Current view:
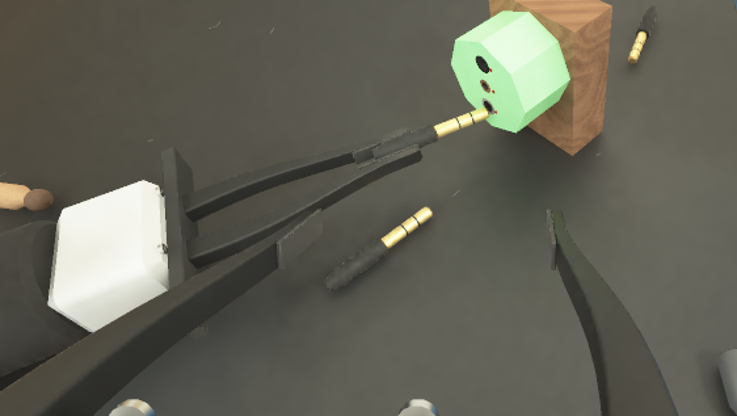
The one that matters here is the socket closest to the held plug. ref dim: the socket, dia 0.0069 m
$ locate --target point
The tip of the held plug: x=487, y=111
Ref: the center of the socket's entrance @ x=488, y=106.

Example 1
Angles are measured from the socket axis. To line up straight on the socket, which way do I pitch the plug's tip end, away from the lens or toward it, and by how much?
Away from the lens, 13°
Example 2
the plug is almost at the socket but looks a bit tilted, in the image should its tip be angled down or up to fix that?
its tip should be angled up.
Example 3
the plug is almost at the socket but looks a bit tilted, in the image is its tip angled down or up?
its tip is angled down.
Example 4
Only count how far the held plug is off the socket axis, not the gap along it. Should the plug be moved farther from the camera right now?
No
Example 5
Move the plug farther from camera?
No
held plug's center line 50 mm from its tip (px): x=397, y=147
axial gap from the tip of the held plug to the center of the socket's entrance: 1 mm
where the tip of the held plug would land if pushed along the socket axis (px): x=489, y=111
